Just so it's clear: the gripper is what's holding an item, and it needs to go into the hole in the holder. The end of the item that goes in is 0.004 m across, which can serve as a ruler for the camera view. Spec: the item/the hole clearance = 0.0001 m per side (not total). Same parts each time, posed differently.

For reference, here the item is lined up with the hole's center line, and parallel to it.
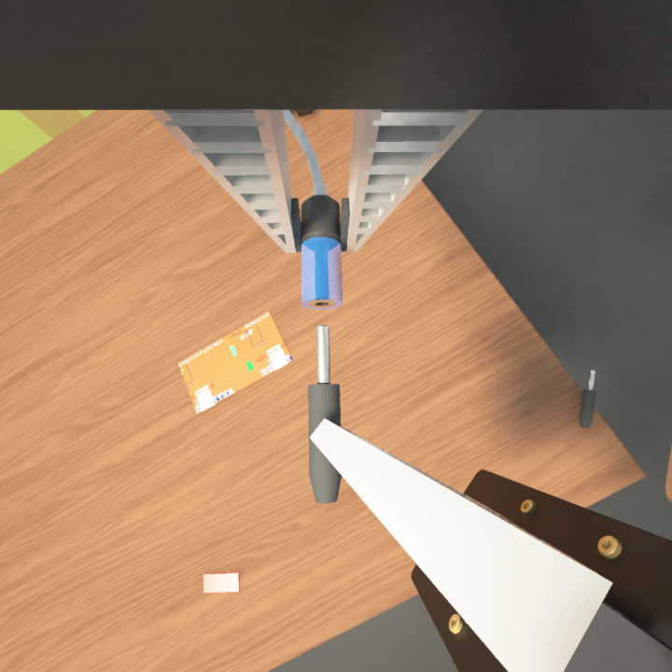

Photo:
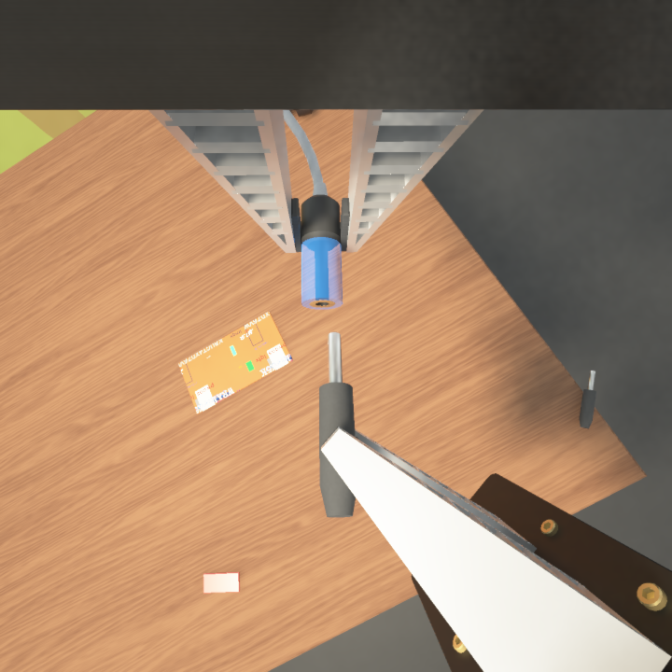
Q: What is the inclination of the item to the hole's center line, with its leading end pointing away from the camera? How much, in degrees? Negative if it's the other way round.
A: +20
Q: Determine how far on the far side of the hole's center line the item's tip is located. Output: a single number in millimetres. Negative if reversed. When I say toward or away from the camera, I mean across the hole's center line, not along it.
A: 0
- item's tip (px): [334, 334]
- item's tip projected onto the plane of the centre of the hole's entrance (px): [333, 304]

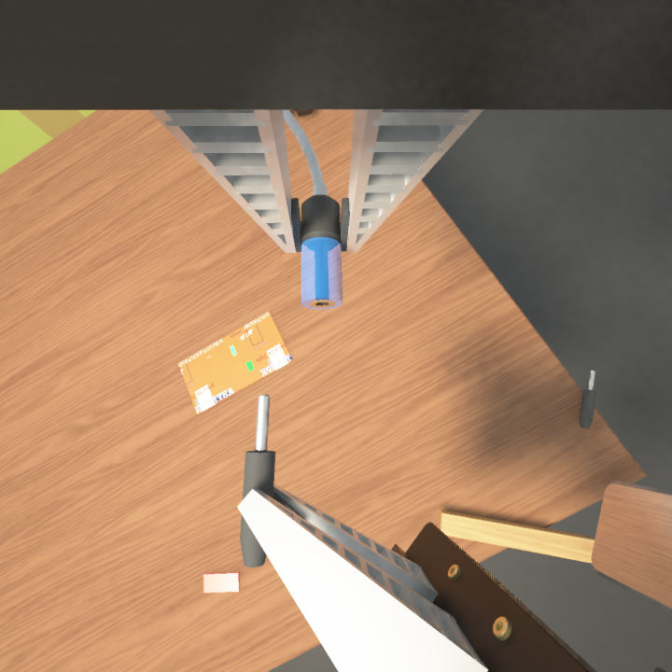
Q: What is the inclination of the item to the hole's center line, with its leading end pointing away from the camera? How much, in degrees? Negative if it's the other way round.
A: +2
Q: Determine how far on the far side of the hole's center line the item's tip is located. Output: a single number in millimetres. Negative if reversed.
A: +15
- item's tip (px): [264, 394]
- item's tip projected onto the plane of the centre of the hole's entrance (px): [264, 316]

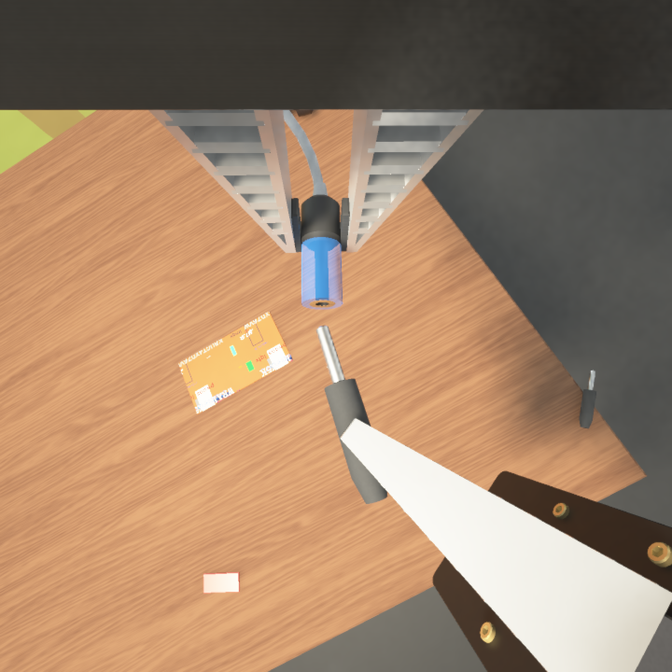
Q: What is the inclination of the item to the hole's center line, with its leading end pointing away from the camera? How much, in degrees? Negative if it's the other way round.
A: +6
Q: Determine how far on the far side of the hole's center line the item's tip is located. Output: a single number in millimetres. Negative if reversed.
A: -1
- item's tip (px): [321, 327]
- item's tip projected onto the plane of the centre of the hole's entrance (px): [321, 302]

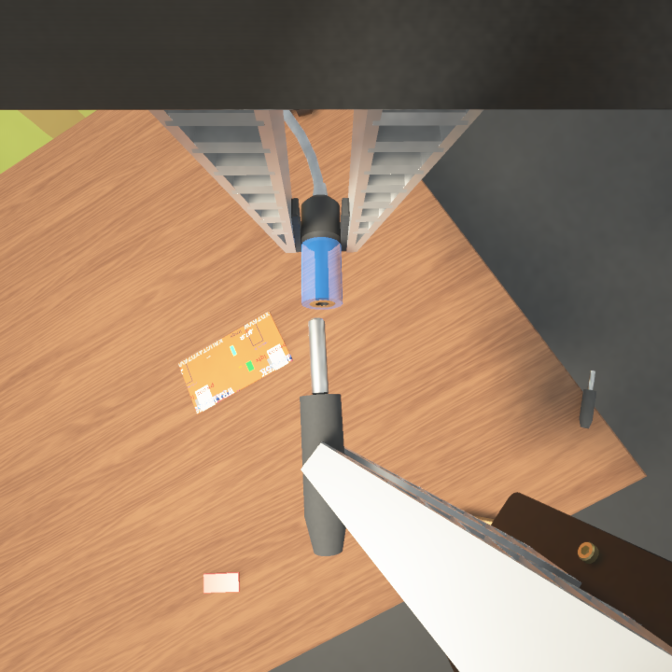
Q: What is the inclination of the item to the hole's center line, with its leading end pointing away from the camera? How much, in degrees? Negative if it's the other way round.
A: +1
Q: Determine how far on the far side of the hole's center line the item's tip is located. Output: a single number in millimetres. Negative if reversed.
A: -24
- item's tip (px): [316, 319]
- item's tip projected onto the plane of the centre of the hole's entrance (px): [315, 276]

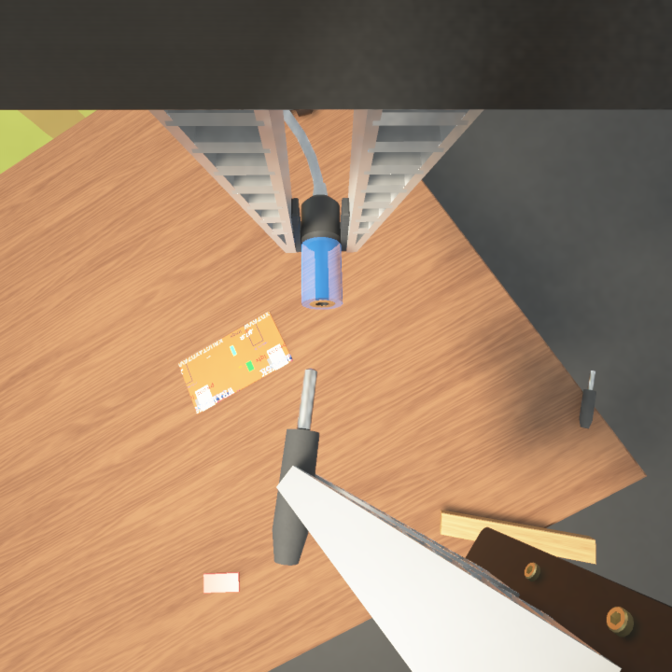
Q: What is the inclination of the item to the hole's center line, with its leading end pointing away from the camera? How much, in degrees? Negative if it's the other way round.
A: +9
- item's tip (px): [311, 369]
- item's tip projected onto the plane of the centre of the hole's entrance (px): [310, 304]

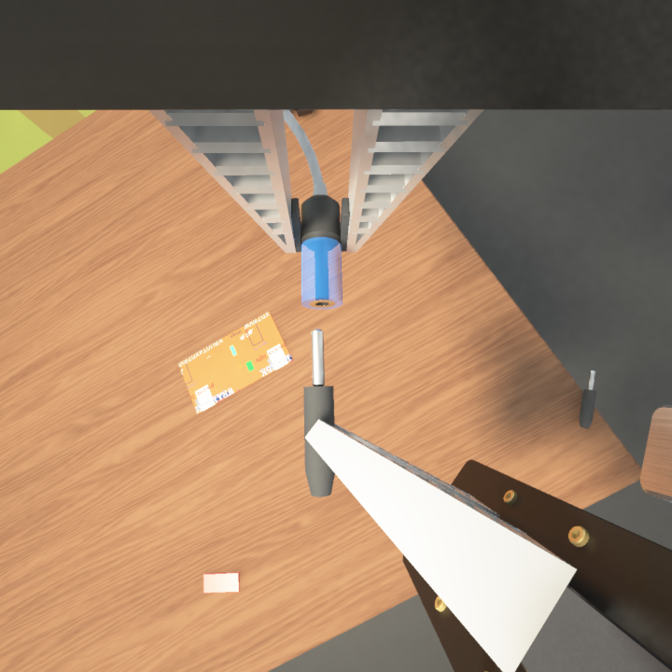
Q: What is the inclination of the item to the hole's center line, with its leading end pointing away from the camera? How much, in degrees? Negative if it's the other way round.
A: -3
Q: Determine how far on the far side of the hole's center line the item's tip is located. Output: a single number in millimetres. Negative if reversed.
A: +6
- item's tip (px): [317, 329]
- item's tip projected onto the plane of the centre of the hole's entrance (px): [316, 309]

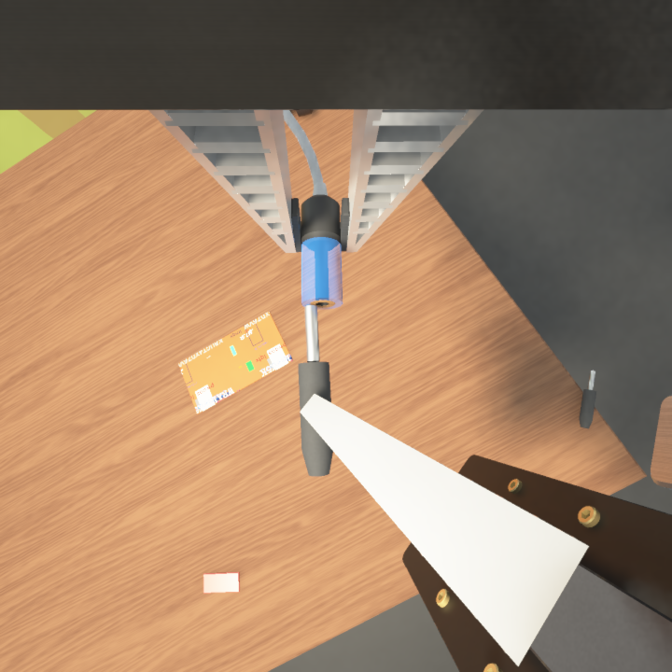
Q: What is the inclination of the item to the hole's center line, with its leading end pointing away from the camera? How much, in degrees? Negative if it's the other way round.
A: -3
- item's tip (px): [310, 304]
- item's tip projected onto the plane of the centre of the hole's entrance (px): [310, 304]
